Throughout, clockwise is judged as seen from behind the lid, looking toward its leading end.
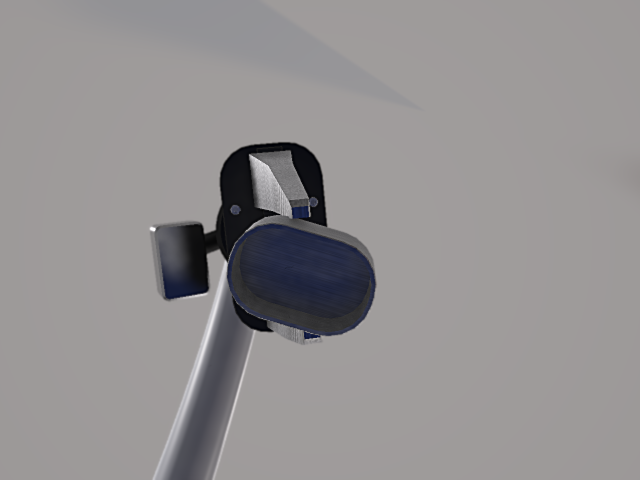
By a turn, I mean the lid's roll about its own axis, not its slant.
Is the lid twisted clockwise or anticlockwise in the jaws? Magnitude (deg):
Anticlockwise, 22°
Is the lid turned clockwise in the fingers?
No
